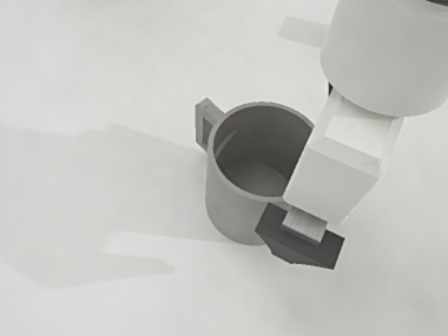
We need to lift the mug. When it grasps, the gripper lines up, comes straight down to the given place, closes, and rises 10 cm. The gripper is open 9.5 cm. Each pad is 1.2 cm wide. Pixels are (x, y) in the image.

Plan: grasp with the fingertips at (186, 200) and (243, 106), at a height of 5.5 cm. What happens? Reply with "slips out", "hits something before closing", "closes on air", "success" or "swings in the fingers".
success
